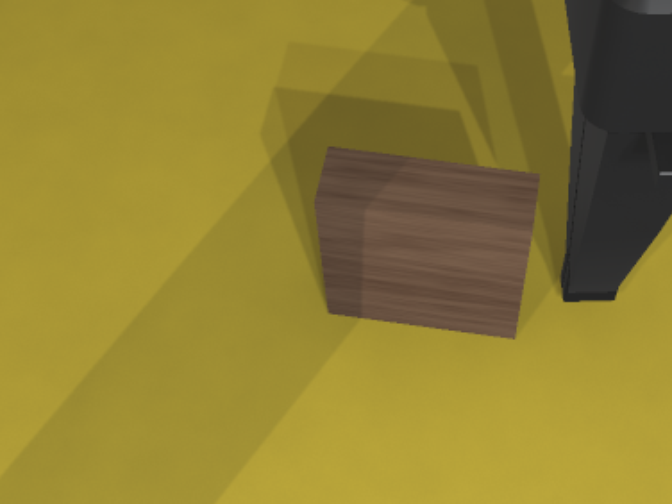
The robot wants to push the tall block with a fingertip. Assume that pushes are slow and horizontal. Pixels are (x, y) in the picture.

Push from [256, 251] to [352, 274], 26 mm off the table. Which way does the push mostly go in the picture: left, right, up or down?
right

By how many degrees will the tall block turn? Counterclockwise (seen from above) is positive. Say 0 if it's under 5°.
11
